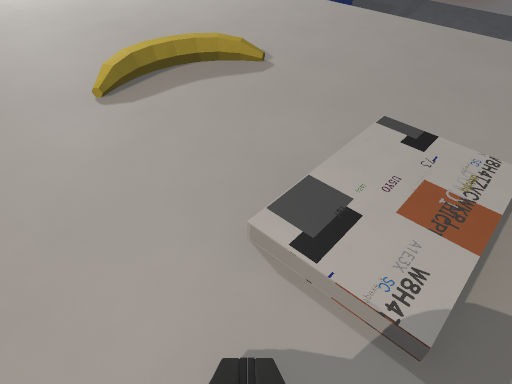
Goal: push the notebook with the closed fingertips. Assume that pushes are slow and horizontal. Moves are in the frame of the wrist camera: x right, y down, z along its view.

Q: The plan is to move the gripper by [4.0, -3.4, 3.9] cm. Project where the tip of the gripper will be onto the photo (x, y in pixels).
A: [334, 251]

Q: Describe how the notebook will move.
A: It slides along with almost no turn.

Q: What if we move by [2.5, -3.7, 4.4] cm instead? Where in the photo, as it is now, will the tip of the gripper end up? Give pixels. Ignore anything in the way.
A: [302, 242]
